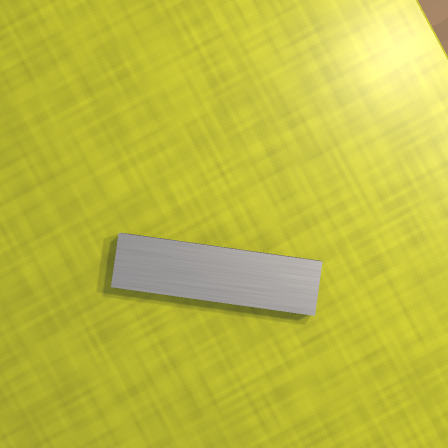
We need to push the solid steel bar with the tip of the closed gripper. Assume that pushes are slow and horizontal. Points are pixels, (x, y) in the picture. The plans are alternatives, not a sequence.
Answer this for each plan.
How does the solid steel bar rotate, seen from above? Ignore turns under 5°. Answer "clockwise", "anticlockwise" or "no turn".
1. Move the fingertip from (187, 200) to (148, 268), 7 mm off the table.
anticlockwise
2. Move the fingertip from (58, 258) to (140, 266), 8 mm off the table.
no turn
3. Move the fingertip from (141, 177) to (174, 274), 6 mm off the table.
anticlockwise
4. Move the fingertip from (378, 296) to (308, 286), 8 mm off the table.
no turn
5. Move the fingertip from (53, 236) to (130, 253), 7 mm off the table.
no turn
